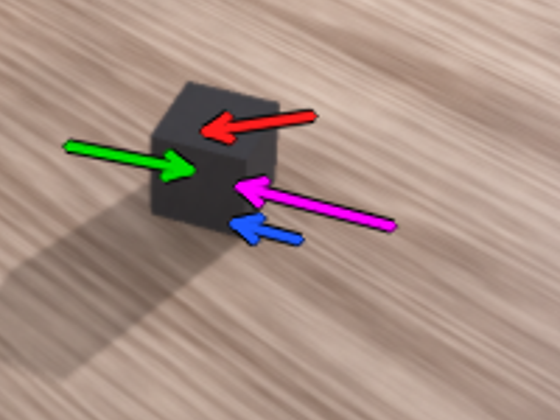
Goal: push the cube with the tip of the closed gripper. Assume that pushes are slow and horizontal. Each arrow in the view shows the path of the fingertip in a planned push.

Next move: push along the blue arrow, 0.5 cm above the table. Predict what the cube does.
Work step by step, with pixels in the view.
The push goes from (298, 239) to (235, 223).
In the view, it goes mostly left.
The center of mass is at (215, 158). Projected to the push's height, it's at (214, 185).
The push's line passes below the center of mass.
Pushing left, below the center of mass, turns it clockwise.
Answer: It slides, and turns clockwise by about 25° (seen from above).
